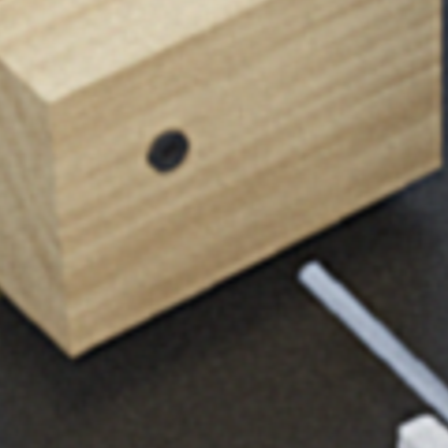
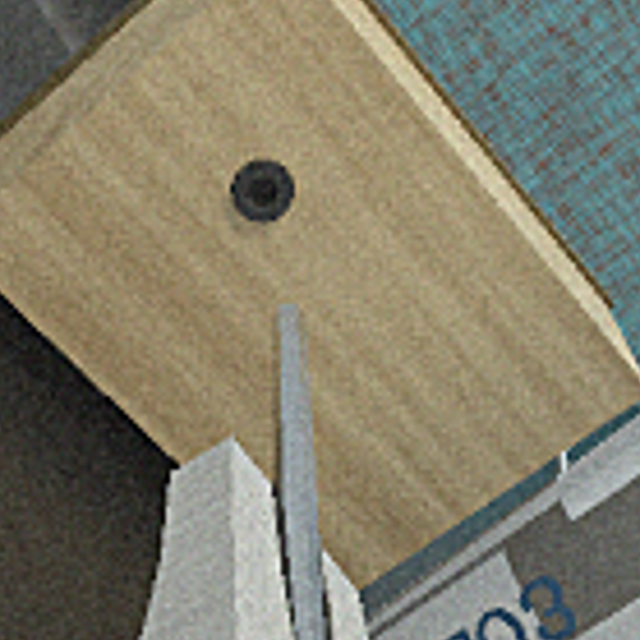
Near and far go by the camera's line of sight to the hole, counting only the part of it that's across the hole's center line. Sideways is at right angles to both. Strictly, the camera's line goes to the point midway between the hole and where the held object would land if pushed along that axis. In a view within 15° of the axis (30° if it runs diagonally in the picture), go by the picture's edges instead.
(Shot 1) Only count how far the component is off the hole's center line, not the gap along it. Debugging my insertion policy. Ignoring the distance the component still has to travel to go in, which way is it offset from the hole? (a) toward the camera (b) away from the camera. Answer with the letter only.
a
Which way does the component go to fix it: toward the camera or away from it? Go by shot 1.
Away from the camera, 1.8 mm.
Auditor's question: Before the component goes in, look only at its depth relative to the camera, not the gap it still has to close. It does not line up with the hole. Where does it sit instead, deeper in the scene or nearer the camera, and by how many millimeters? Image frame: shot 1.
Nearer the camera, 1.8 mm
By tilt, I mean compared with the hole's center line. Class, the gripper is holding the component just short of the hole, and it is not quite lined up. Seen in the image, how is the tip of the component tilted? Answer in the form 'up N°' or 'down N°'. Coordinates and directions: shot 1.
up 2°
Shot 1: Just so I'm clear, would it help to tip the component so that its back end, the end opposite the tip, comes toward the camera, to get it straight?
Yes
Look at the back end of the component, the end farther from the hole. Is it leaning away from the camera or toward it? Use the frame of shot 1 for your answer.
Away
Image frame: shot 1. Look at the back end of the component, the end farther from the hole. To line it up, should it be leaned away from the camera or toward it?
Toward it
